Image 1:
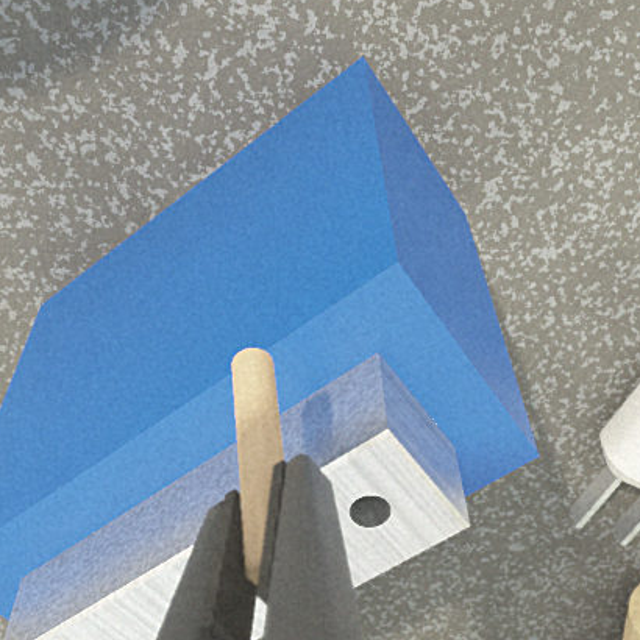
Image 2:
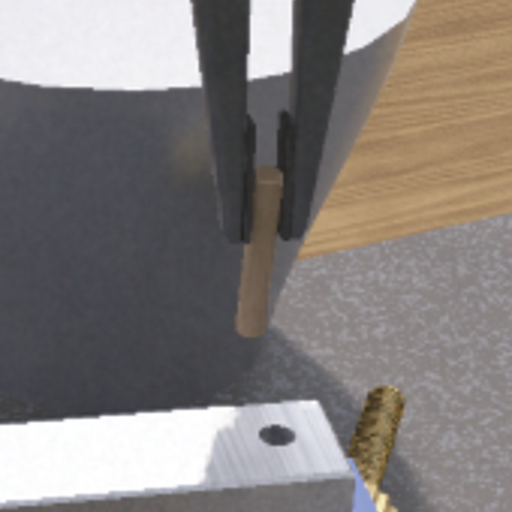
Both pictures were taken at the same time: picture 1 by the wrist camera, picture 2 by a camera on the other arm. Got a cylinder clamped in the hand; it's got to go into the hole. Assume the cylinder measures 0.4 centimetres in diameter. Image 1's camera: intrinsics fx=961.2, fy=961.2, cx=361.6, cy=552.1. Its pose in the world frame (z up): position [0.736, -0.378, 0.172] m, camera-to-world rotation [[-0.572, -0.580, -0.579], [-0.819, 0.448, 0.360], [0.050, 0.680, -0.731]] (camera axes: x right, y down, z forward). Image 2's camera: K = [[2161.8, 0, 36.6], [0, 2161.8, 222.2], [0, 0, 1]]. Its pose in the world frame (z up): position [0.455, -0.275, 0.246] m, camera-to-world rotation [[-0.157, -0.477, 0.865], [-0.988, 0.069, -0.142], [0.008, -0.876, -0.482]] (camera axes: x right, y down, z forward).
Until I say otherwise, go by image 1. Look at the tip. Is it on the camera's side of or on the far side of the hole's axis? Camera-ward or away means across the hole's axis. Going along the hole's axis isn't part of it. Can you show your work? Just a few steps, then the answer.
Image 1: tip at (252, 362), hole at (370, 511)
Image 2: tip at (250, 330), hole at (277, 435)
Let g be the gap along the axis, d the offset away from image 1's camera, and s the offset to the right in image 1
s ≈ -11.8 mm
In image 1 it looks -15.2 mm out along the axis: 0.65 g + 0.76 d + 0.06 s = -15.2
In image 2 it looks 14.0 mm out along the axis: 0.83 g - 0.53 d - 0.18 s = 14.0
Solving: g = 1.4 mm, d = -20.2 mm
=> camera's side
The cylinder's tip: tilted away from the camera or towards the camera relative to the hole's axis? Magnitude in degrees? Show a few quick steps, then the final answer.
If it were straight, the cylinder would be seen about 32° from end-on
It's seen about 38° from end-on
Its back end leans 38 - 32 = 6° away from the camera, so its tip points towards the camera
=> 6° towards
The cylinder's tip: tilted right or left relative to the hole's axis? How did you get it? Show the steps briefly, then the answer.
Tip at (252, 362)
10 mm back along its center line: (259, 433)
If it were straight, that would be at (248, 423)
The difference has a component of 9.2 px right
At about 11.26 px/mm, that's 9.2 / 11.26 = 0.8 mm
Its back end leans asin(0.8 / 10) = 5° that way, so its tip points left
=> left
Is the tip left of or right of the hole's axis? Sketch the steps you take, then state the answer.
Tip at (252, 362), hole at (370, 511)
Gap along the axis ≈ 1.3 mm
Pushed straight in, it lands at (253, 355)
Its miss has a component of 112.6 px left
Scale that way ≈ 9.56 px/mm
Offset = 112.6 / 9.56 = 11.8 mm
=> left
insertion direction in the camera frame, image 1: [-0.05, -0.68, 0.73]
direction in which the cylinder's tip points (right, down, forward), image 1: [-0.13, -0.76, 0.64]
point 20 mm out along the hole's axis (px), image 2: (287, 300)
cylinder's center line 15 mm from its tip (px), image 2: (260, 243)
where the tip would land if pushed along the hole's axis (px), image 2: (249, 338)
